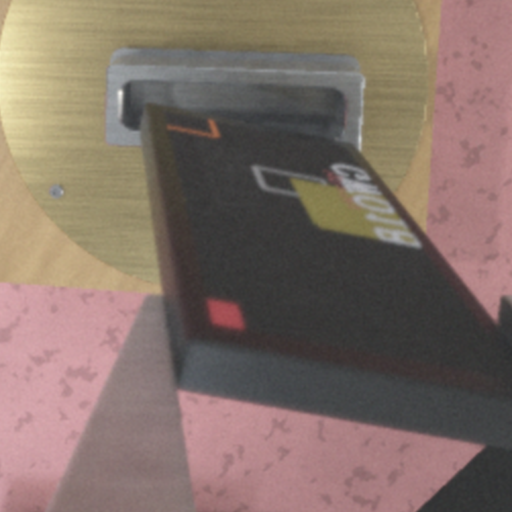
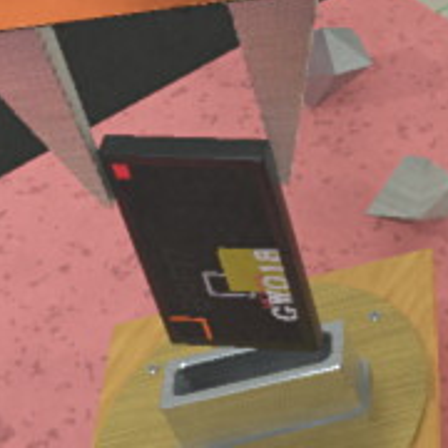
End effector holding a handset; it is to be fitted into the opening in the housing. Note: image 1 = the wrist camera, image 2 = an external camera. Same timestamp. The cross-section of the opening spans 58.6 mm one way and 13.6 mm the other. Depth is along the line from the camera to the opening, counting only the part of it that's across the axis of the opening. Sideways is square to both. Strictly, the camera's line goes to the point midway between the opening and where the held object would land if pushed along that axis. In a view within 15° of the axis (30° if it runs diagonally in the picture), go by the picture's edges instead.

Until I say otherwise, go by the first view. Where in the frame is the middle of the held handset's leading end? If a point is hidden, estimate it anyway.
(247, 137)
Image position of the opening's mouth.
(230, 110)
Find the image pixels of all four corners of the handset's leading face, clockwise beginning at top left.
(147, 103), (353, 144), (345, 171), (140, 130)
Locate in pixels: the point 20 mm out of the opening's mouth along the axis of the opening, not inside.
(230, 124)
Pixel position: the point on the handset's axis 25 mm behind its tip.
(266, 177)
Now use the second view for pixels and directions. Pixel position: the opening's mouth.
(251, 363)
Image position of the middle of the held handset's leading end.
(246, 338)
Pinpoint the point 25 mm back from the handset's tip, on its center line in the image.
(232, 295)
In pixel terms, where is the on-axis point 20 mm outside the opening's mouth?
(231, 324)
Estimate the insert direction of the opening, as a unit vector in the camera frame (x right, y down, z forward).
[0.27, 0.82, 0.50]
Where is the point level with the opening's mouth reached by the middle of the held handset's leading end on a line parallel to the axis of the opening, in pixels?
(262, 369)
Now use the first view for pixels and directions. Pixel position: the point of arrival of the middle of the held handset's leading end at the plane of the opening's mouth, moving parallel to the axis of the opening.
(246, 125)
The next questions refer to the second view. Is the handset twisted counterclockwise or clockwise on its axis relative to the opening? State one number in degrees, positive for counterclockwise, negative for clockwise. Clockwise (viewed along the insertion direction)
-12
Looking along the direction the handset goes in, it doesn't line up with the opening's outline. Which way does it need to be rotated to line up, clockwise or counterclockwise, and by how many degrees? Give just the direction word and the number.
counterclockwise 12
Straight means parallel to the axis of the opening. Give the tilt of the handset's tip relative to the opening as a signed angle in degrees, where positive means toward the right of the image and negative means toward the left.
-5°
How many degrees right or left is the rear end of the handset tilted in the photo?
5° right.
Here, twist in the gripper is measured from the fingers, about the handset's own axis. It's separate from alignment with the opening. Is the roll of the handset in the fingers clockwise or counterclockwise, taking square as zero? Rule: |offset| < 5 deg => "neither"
clockwise
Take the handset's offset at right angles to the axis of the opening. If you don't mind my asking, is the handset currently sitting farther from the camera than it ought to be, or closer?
closer
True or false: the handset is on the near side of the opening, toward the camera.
True
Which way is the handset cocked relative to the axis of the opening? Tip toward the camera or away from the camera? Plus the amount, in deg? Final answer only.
11 deg away
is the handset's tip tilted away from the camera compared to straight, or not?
yes
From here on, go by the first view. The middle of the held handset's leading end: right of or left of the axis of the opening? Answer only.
right
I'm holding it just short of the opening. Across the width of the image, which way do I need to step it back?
To the left.
